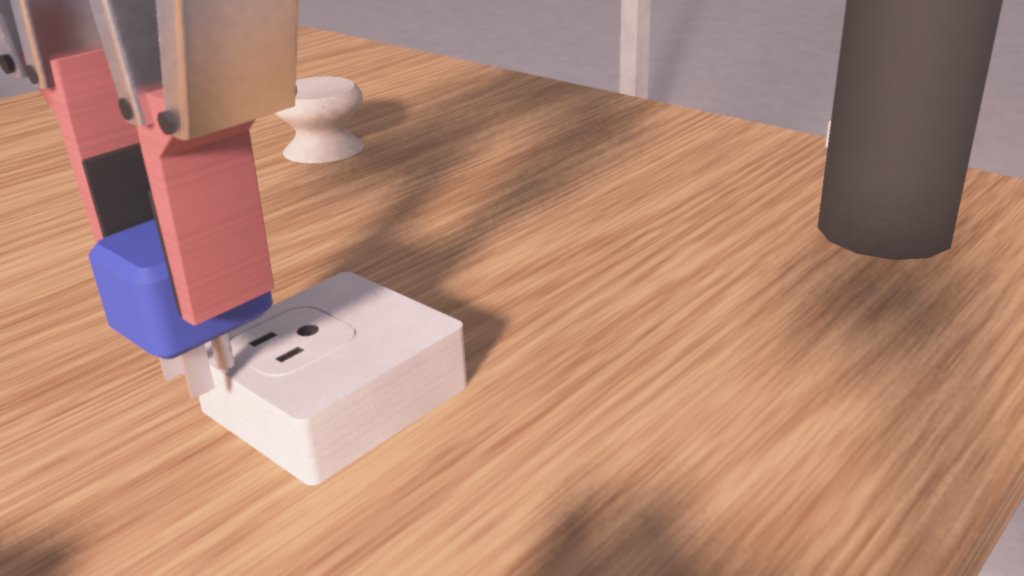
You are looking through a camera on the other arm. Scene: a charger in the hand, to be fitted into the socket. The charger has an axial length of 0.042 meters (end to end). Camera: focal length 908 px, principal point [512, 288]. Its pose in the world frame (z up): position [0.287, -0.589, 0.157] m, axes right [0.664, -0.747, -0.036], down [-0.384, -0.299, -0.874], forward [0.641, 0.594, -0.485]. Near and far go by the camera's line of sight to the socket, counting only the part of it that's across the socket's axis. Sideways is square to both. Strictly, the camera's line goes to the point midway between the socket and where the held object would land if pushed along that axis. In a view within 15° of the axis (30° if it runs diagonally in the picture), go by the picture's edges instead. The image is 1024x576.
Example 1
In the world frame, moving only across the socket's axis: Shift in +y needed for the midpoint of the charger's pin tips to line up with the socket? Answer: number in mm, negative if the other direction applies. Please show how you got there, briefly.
Move right ≈ 23.7 mm, along [0.88, -0.47, 0.00]
Move away from the camera ≈ 12.2 mm, along [0.47, 0.88, 0.00]
y: 23.7 × -0.47 + 12.2 × 0.88 = -0.4 mm
Final answer: -0.4
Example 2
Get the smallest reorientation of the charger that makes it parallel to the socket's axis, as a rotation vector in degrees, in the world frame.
[0, 0, 0]
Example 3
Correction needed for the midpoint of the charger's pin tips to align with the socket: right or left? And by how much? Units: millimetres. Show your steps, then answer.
Leading end at [207, 375], socket at [291, 339]
Gap along the axis ≈ 1.5 mm
Pushed straight in, it lands at [208, 380]
Its miss has a component of 89.6 px left
Scale that way ≈ 3.78 px/mm
Offset = 89.6 / 3.78 = 23.7 mm
Final answer: Right, 23.7 mm
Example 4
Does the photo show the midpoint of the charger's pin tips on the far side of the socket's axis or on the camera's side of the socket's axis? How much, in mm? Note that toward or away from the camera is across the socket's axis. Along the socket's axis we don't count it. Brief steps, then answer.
Leading end at [207, 375], socket at [291, 339]
Gap along the axis ≈ 1.5 mm
Pushed straight in, it lands at [208, 380]
Its miss has a component of 23.0 px towards the camera
Scale that way ≈ 1.89 px/mm
Offset = 23.0 / 1.89 = 12.2 mm
Final answer: Camera's side, 12.2 mm
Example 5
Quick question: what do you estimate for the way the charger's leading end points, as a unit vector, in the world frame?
[0.00, 0.00, -1.00]
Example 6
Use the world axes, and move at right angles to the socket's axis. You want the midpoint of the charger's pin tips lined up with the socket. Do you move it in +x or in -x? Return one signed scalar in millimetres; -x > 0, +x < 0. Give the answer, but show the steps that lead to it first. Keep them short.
Move right ≈ 23.7 mm, along [0.88, -0.47, 0.00]
Move away from the camera ≈ 12.2 mm, along [0.47, 0.88, 0.00]
x: 23.7 × 0.88 + 12.2 × 0.47 = 26.6 mm
Final answer: -26.6
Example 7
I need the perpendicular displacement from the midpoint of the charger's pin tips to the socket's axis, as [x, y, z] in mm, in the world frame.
[26.6, -0.5, 0.0]
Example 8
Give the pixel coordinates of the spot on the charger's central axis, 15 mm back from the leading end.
[195, 327]
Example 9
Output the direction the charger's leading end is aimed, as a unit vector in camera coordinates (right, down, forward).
[0.03, 0.87, 0.49]
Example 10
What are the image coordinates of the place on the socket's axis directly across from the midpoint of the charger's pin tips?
[290, 334]
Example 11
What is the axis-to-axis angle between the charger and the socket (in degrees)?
0°
